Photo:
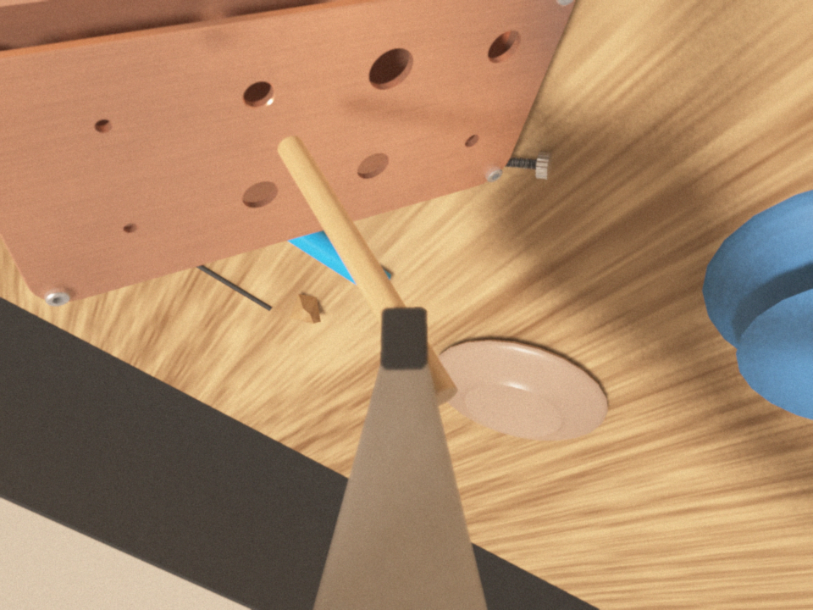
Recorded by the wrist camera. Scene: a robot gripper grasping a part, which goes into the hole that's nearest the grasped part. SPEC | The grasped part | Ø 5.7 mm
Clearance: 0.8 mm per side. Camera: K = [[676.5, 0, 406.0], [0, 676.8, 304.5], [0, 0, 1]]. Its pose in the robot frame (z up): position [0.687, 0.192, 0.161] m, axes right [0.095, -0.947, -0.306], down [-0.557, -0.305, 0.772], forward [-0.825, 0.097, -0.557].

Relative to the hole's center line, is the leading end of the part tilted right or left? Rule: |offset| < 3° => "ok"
ok

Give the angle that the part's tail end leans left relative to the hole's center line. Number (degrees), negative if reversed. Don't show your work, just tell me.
-1.9

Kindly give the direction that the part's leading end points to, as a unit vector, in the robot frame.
[-0.02, 0.72, -0.70]

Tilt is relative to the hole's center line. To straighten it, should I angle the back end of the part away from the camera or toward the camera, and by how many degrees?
Away from the camera, 3.8 degrees

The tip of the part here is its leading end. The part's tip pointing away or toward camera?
away

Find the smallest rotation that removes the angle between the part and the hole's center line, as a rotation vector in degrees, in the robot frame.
[-1, -3, -3]

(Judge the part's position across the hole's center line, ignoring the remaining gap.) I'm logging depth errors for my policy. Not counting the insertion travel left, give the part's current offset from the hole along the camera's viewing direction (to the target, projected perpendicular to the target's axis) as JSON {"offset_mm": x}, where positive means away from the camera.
{"offset_mm": -3.5}

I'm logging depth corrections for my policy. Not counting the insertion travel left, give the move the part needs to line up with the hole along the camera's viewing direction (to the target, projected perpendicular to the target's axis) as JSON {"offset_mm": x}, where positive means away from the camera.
{"offset_mm": 3.5}
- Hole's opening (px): (259,95)
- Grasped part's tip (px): (290,146)
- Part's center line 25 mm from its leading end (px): (340,228)
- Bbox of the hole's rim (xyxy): [244, 82, 274, 108]
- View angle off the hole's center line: 45.1°
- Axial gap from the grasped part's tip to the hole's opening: 20.4 mm
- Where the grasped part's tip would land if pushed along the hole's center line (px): (255,83)
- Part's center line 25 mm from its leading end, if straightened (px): (338,234)
